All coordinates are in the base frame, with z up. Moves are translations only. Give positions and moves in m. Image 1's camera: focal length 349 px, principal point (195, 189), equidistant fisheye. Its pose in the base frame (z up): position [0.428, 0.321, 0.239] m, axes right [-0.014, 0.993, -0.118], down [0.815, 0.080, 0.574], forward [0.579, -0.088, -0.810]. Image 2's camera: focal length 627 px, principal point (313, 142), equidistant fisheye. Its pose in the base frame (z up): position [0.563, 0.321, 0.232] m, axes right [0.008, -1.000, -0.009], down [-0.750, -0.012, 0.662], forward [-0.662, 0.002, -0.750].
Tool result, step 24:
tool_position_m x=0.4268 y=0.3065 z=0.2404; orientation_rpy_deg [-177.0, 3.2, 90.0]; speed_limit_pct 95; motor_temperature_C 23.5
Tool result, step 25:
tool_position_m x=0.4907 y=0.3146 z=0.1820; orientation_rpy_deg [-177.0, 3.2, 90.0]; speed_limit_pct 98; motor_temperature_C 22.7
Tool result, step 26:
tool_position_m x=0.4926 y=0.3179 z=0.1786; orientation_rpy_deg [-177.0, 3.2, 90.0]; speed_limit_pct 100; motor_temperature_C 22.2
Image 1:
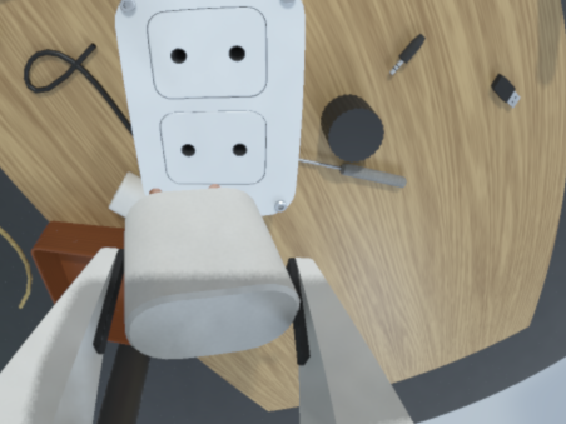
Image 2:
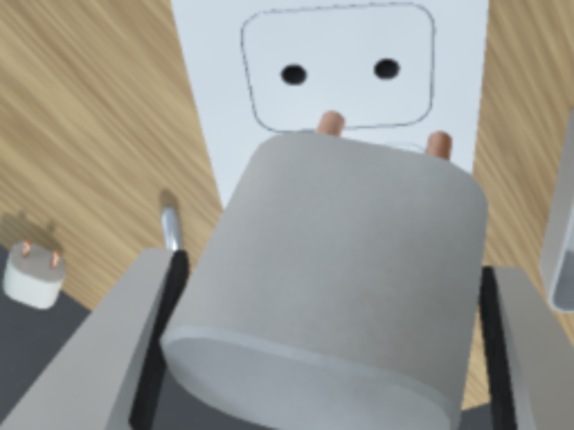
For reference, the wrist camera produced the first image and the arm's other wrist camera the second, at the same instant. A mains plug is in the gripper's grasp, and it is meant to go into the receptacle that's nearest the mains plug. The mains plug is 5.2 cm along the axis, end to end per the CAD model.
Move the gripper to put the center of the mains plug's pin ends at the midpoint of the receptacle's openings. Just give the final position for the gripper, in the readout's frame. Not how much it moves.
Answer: x=0.4891 y=0.3254 z=0.1567
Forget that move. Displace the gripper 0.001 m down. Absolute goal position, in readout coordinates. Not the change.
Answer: x=0.4926 y=0.3179 z=0.1776
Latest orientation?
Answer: [-177.0, 3.2, 90.0]
